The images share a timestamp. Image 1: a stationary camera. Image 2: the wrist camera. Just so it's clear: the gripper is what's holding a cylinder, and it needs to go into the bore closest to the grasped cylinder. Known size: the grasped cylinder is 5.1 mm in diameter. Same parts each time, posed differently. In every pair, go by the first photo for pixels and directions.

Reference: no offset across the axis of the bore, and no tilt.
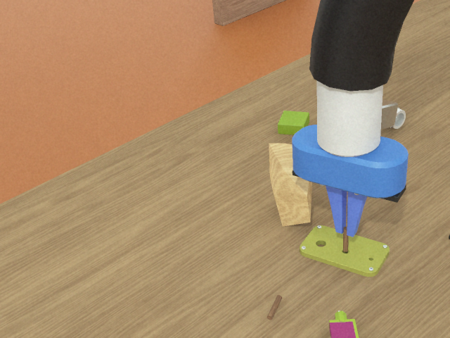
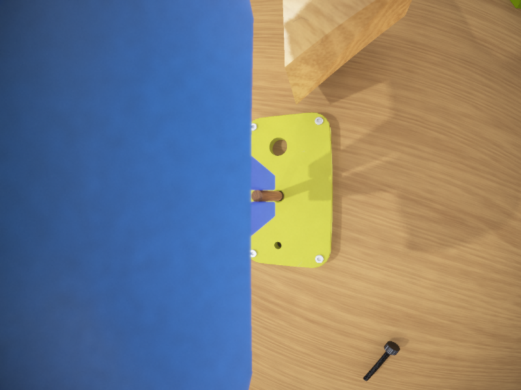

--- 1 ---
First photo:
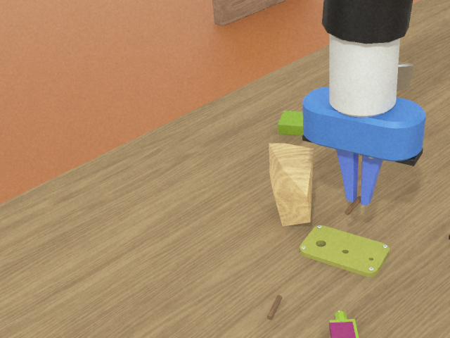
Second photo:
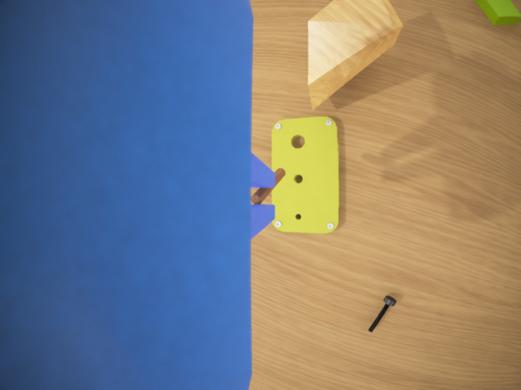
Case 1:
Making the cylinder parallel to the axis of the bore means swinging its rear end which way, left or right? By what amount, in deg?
Left, 24°
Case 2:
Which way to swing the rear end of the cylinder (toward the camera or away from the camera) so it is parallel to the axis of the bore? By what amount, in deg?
Away, 20°
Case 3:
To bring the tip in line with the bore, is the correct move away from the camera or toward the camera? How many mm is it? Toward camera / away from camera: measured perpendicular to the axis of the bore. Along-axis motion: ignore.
Toward, 2 mm
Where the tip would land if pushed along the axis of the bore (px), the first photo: [346, 250]
